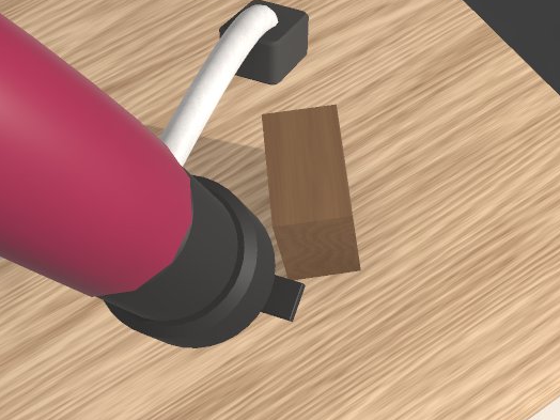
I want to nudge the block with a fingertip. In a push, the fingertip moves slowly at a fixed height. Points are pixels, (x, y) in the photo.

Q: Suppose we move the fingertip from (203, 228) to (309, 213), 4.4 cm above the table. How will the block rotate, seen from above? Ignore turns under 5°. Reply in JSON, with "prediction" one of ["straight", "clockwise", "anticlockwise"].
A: {"prediction": "anticlockwise"}
